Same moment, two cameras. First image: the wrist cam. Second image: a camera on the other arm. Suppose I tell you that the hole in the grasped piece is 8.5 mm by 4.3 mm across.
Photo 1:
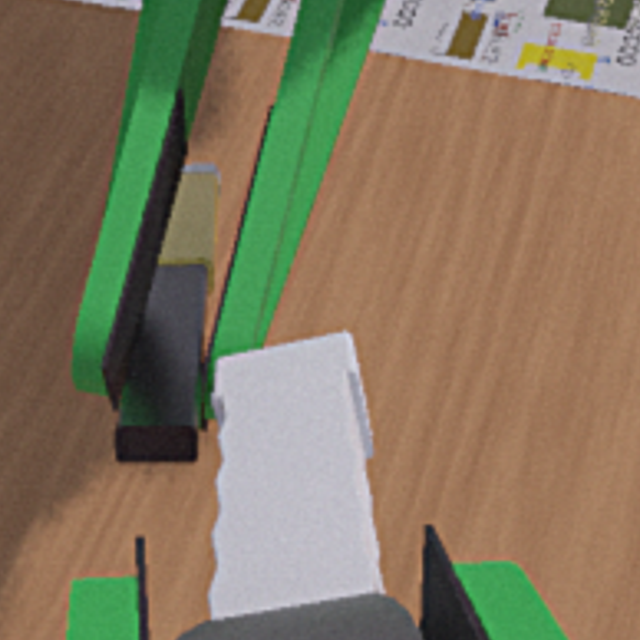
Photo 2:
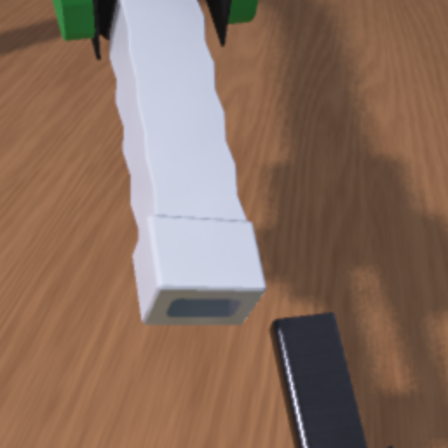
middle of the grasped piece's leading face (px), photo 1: (291, 385)
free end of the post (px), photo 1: (156, 444)
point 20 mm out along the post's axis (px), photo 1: (143, 537)
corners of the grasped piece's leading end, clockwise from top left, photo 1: (214, 357), (350, 329), (367, 413), (235, 439)
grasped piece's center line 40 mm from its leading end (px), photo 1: (302, 619)
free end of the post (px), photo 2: (301, 322)
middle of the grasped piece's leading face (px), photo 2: (203, 308)
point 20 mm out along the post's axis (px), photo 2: (271, 188)
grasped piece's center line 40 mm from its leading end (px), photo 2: (158, 49)
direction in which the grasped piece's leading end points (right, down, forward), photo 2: [0.18, 0.92, -0.35]
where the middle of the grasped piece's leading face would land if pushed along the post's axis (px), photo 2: (204, 312)
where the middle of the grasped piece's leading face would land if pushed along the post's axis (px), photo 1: (291, 383)
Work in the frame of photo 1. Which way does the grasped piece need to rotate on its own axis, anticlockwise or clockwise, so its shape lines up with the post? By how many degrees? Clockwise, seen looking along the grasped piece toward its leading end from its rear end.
clockwise, 12 degrees
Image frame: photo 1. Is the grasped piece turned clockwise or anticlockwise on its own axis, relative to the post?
anticlockwise
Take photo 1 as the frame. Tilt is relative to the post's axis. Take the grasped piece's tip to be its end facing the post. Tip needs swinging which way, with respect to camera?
Away from the camera.
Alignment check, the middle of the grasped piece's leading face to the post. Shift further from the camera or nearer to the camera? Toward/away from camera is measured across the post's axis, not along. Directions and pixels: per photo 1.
further
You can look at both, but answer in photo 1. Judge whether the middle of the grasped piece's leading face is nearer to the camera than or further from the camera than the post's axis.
nearer
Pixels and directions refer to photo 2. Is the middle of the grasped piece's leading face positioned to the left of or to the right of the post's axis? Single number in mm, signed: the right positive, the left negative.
-11.3
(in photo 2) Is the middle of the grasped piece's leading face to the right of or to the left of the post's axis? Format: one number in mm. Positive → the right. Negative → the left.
-11.3
